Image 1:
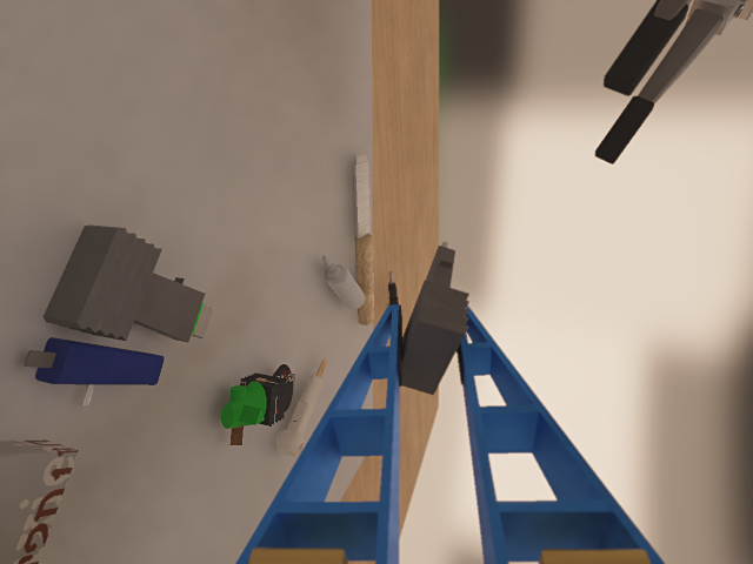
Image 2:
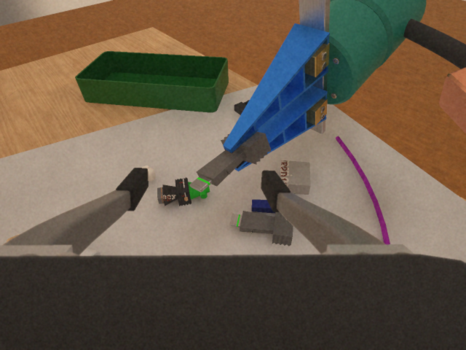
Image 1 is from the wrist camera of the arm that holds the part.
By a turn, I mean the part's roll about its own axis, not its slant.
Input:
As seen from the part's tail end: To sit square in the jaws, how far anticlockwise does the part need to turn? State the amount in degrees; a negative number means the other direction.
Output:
+19
